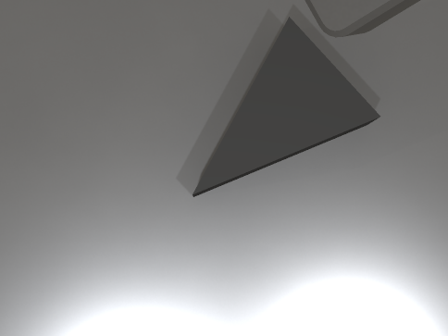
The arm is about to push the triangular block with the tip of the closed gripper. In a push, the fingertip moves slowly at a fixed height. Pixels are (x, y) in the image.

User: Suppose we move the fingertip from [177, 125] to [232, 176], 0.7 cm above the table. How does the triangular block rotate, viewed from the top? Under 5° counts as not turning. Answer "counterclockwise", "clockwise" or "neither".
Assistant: counterclockwise
